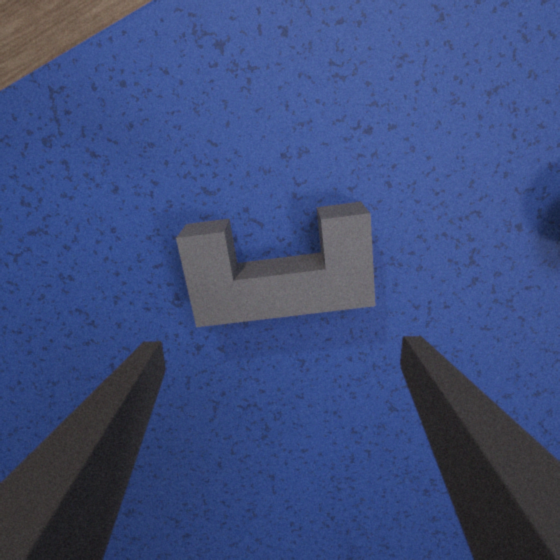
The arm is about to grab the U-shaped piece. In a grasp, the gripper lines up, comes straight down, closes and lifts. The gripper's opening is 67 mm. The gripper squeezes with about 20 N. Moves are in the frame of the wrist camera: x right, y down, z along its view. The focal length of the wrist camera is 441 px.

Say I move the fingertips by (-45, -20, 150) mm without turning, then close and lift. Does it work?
No.

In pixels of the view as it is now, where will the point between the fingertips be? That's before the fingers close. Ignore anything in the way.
(208, 280)

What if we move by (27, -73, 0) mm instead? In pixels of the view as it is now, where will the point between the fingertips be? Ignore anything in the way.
(378, 93)

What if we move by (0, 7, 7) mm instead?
(282, 373)

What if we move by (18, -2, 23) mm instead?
(336, 336)

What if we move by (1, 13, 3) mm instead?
(286, 396)
